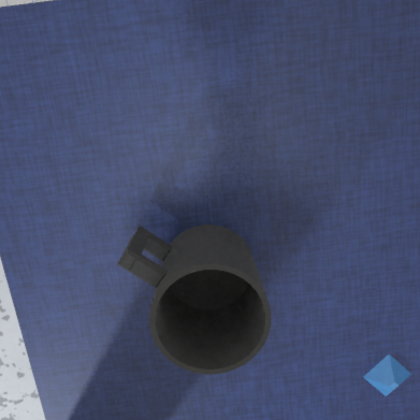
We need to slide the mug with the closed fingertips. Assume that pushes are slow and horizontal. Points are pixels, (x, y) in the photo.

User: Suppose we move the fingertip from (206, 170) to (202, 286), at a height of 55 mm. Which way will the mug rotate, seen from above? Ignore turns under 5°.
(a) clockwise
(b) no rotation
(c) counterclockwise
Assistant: b
